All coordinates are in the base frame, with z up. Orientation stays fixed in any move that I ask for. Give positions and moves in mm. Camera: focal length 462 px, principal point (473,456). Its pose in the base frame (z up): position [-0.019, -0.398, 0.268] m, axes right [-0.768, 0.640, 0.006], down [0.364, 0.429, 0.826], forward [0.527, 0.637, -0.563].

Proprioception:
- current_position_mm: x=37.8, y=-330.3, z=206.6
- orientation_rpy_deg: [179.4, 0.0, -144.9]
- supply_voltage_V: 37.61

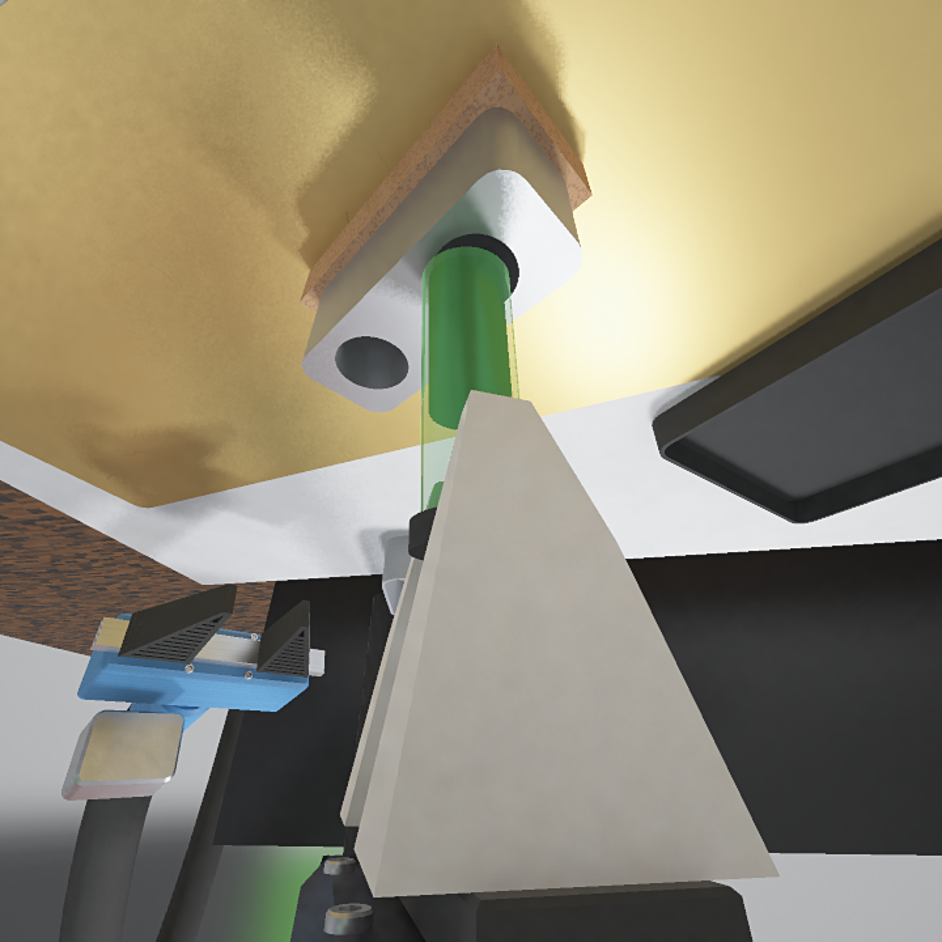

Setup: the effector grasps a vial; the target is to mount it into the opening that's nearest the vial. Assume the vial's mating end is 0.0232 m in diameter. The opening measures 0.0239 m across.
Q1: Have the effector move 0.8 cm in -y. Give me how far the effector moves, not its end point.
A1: x=0.0, y=-8.0, z=0.0
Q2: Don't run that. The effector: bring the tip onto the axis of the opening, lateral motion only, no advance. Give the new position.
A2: x=36.2, y=-328.1, z=206.6
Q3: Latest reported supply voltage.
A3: 37.61 V
